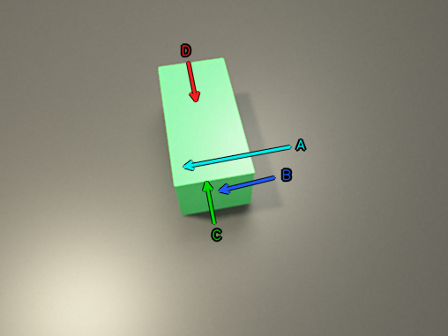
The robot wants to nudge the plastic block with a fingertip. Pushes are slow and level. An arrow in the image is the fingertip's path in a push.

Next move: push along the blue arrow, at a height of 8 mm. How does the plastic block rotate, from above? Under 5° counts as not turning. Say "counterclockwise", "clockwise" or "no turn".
clockwise
